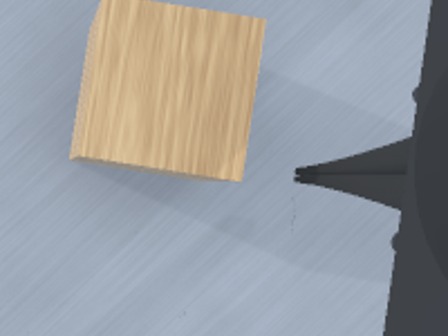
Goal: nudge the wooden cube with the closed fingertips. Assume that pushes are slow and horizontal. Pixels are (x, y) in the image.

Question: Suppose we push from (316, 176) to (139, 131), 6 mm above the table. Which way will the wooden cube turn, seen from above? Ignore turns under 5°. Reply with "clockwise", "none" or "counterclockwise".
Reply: clockwise

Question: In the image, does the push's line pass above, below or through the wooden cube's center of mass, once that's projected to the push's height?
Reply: Below it

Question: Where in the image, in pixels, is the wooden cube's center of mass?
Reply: (157, 97)

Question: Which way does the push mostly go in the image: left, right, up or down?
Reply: left
